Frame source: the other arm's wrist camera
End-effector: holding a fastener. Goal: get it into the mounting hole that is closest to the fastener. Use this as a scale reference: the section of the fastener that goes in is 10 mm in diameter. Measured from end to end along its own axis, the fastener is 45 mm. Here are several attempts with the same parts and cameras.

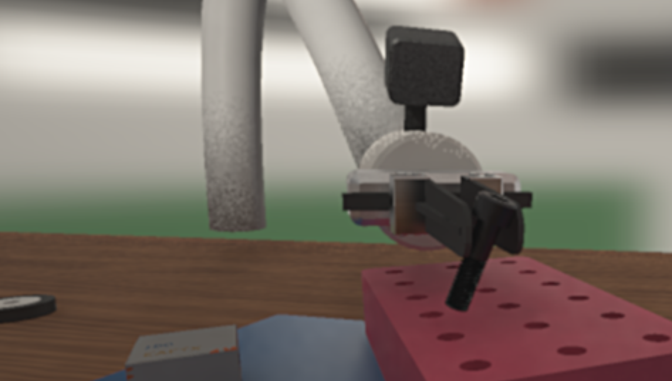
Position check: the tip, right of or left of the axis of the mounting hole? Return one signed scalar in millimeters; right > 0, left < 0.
2.5
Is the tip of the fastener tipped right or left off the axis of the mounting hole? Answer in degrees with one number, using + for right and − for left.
-22
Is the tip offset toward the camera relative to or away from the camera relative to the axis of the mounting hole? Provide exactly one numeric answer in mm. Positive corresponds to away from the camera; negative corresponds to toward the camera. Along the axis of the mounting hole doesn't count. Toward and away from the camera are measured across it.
4.0
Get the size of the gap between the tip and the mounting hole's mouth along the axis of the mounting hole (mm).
10.6 mm

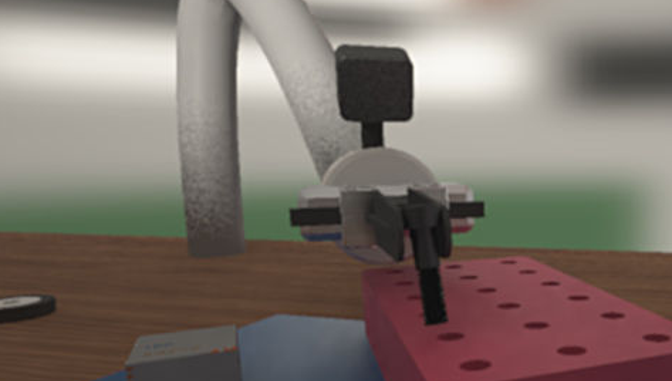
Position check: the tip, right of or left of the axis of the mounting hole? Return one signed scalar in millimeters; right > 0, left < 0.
-5.0
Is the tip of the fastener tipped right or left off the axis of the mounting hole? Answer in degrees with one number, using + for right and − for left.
6
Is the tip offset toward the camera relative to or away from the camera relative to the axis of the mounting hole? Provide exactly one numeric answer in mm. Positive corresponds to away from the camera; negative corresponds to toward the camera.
2.1
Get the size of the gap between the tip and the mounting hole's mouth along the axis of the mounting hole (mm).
5.0 mm
